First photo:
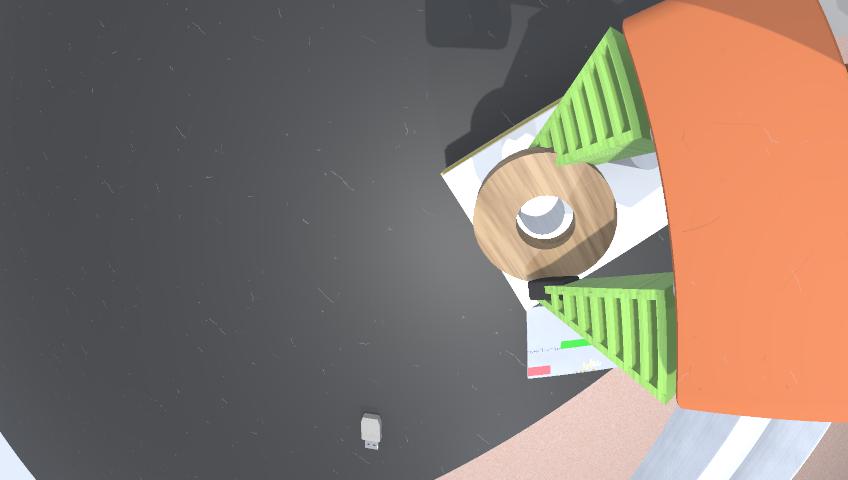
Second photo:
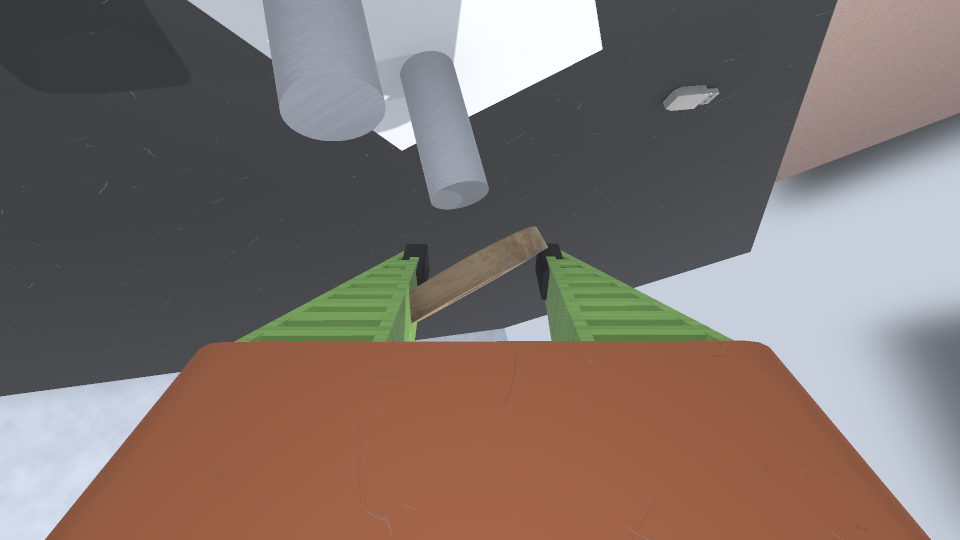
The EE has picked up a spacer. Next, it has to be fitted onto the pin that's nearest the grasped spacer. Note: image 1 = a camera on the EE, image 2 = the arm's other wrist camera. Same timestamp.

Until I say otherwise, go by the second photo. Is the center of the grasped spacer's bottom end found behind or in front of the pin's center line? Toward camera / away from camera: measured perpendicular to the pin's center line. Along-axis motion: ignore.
Behind
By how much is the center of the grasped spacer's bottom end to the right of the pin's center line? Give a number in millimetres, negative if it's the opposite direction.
-4.0
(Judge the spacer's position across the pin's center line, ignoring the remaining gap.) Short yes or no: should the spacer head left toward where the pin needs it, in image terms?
No
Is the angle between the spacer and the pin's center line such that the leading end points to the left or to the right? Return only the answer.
Left
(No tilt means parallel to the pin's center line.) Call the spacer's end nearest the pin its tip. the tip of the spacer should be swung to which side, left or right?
right
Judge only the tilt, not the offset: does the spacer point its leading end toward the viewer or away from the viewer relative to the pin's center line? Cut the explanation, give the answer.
Toward
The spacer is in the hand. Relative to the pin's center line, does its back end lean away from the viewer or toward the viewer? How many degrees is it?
9° away
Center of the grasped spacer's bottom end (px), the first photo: (544, 213)
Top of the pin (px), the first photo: (543, 212)
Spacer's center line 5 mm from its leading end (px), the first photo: (545, 220)
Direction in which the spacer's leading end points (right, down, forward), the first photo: [0.22, -0.51, 0.83]
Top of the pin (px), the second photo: (460, 196)
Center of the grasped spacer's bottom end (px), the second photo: (464, 267)
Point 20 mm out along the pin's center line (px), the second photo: (476, 258)
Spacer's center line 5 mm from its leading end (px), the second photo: (473, 282)
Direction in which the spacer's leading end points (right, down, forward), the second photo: [-0.49, -0.87, 0.06]
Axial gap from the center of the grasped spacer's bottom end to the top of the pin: 21.2 mm
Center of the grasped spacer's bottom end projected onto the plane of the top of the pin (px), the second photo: (448, 202)
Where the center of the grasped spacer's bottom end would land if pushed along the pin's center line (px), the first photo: (535, 203)
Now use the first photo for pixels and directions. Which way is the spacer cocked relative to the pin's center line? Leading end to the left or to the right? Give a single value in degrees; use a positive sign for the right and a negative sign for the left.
6
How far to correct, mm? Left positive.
-3.4 mm
